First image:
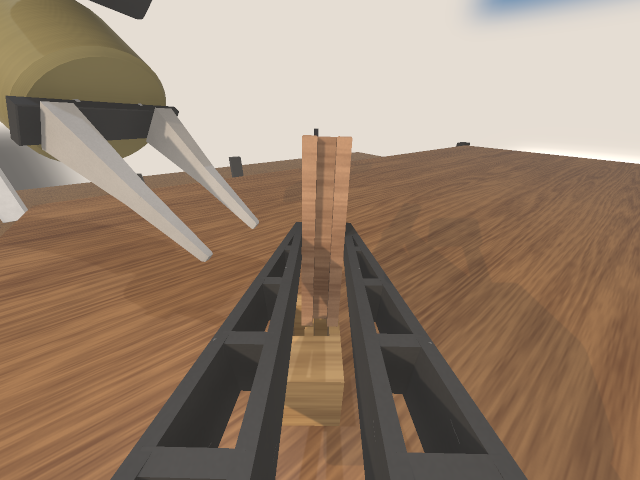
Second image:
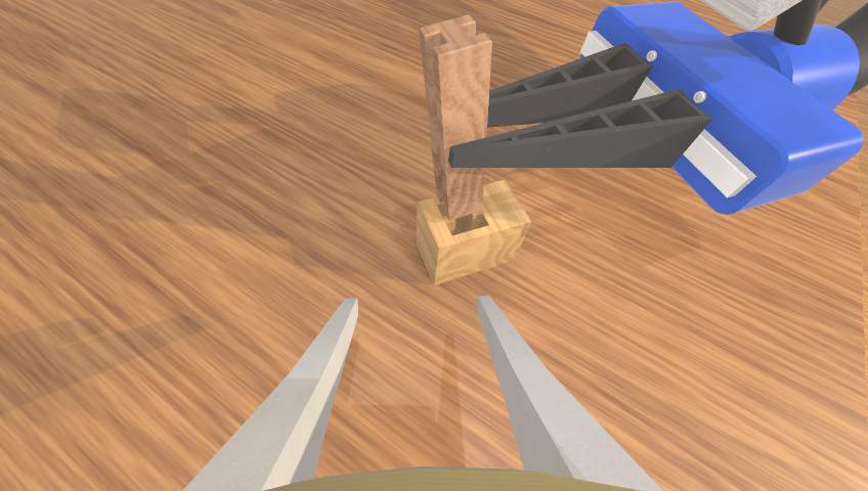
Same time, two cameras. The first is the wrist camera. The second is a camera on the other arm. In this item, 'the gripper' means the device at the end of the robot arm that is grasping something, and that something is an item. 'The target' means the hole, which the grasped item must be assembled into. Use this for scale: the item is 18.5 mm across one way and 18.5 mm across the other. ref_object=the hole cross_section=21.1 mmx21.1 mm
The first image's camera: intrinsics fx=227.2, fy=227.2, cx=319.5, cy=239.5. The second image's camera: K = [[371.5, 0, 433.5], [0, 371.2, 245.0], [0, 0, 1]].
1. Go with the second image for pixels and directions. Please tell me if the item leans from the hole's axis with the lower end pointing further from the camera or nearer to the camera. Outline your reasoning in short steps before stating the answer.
If it were straight, the item would be seen about 41° from end-on
It's seen about 38° from end-on
Its upper end leans 41 - 38 = 3° nearer to the camera, so its lower end points further from the camera
So: Further
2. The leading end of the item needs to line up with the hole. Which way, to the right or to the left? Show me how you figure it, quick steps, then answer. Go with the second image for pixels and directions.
Lower end at x=459, y=203, hole at x=462, y=215
Gap along the axis ≈ 3.7 mm
Pushed straight in, it lands at x=458, y=207
Its miss has a component of 6.0 px to the left
Scale that way ≈ 1.88 px/mm
Offset = 6.0 / 1.88 = 3.2 mm
So: Right
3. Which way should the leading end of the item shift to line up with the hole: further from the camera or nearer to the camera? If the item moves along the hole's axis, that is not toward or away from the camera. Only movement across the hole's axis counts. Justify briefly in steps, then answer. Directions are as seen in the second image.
The second image: lower end at x=459, y=203, hole at x=462, y=215
The first image: lower end at x=319, y=314, hole at x=309, y=319
Let g be the gap along the axis, d the offset away from the second image's camera, and s the offset to the right in the second image
s ≈ -3.2 mm
In the second image it looks 5.9 mm out along the axis: 0.63 g + 0.78 d + 0.01 s = 5.9
In the first image it looks 2.4 mm out along the axis: 0.66 g - 0.43 d - 0.62 s = 2.4
Solving: g = 3.7 mm, d = 4.6 mm
So: Nearer
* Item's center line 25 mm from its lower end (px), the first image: x=321, y=274
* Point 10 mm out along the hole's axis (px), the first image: x=309, y=306
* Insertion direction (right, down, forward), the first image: [-0.01, 0.87, 0.49]
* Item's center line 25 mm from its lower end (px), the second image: x=458, y=169
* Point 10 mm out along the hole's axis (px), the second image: x=465, y=202
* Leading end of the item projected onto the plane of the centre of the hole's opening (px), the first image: x=319, y=319
